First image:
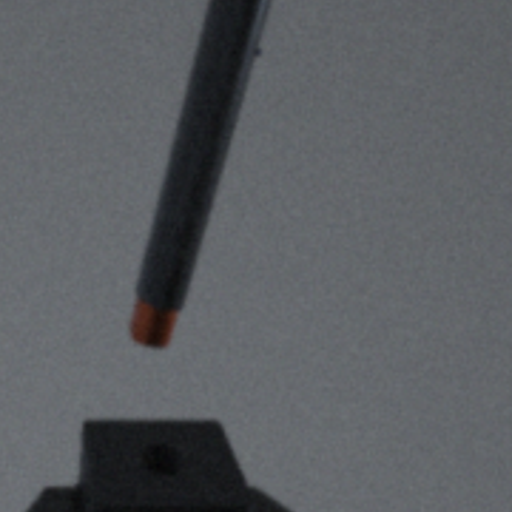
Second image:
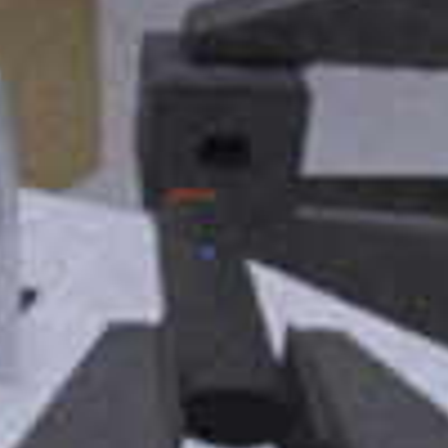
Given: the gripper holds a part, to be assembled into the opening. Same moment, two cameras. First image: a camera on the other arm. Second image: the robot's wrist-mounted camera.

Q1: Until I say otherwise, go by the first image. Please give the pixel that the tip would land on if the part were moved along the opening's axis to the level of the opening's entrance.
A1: [137, 437]
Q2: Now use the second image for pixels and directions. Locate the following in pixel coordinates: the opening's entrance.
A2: [225, 152]
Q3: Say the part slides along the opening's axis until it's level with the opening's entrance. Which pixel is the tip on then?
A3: [182, 168]
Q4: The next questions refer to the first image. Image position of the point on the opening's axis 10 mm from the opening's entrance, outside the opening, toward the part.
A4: [171, 385]
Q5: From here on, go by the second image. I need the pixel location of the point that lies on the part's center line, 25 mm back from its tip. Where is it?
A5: [203, 266]
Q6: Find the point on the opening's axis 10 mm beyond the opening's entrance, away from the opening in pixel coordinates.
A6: [233, 181]
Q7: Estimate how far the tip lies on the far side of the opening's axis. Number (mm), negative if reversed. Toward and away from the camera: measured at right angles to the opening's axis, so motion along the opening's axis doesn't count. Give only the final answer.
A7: 0.5
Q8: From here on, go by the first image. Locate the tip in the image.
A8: [148, 337]
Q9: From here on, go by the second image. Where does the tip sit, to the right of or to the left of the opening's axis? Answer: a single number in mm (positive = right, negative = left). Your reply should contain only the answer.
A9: -6.0
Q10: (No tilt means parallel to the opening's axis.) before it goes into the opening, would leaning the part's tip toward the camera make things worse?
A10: no
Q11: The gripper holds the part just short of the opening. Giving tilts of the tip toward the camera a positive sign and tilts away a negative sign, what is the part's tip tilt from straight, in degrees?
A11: -10°
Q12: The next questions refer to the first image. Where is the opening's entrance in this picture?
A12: [162, 459]
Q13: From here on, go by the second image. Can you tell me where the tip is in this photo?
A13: [191, 209]
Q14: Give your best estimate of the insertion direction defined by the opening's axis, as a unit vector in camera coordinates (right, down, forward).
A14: [0.03, -0.53, 0.85]
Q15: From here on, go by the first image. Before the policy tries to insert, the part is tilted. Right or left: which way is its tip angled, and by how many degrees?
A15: Left, 9 degrees
